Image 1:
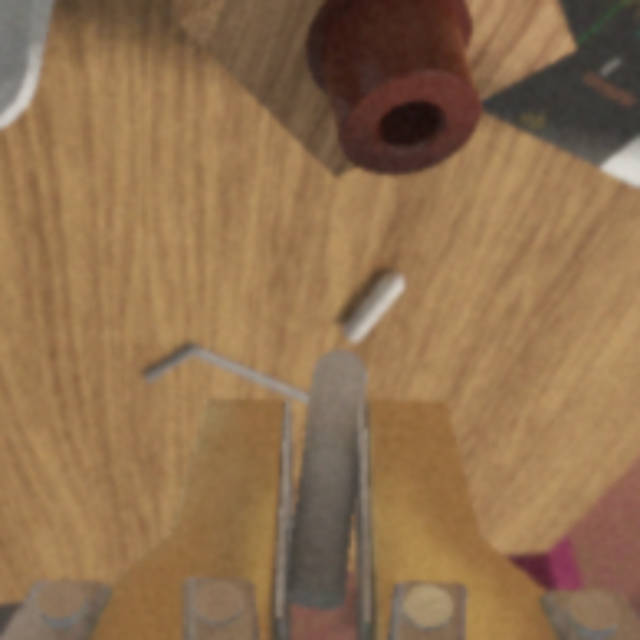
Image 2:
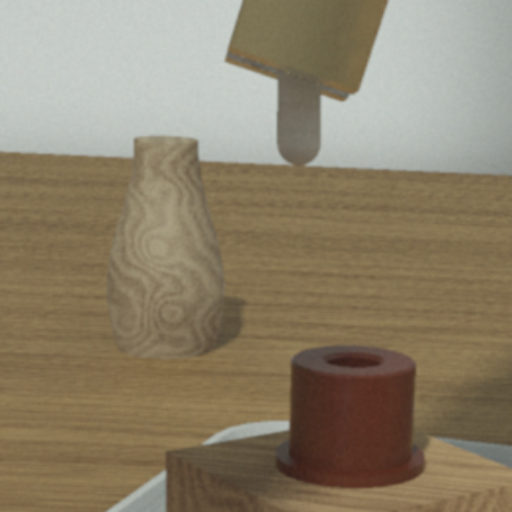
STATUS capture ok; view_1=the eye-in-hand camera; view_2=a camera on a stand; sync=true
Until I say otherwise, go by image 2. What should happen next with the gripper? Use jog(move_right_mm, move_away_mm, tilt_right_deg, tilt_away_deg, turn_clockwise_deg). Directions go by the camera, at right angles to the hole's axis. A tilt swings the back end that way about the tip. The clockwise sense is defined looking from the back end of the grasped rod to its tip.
jog(9.4, -12.8, 1, -15, 0)

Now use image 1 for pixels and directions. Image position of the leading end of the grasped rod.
[342, 353]

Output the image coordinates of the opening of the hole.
[410, 128]

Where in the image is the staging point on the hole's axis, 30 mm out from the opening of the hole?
[458, 318]

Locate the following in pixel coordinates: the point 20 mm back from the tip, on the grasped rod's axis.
[325, 498]

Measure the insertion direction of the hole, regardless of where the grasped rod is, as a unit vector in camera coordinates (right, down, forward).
[-0.13, -0.88, 0.45]

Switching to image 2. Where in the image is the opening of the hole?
[353, 359]

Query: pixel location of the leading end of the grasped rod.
[298, 165]

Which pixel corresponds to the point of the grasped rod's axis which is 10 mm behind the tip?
[299, 101]

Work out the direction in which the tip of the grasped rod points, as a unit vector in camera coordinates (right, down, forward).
[-0.01, 1.00, 0.01]

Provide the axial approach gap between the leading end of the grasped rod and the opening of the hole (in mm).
27.8

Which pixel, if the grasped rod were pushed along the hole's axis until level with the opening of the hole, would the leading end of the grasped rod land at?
[294, 338]

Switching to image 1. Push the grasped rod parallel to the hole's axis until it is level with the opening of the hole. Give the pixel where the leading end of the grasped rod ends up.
[310, 183]
